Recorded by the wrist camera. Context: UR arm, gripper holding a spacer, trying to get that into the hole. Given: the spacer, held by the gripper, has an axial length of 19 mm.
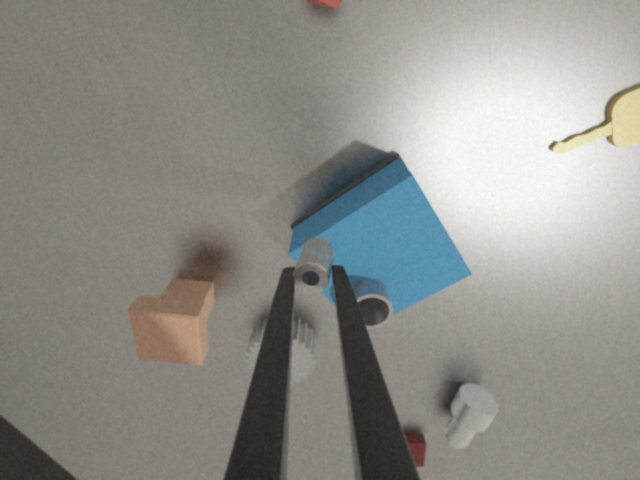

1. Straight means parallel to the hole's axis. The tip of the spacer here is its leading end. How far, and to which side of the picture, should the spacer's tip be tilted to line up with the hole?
7° to the left
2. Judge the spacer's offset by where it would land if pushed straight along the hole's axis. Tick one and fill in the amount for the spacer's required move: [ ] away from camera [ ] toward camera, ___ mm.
Away from camera, 36.9 mm
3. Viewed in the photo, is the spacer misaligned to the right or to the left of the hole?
Left
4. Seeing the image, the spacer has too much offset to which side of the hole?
The left
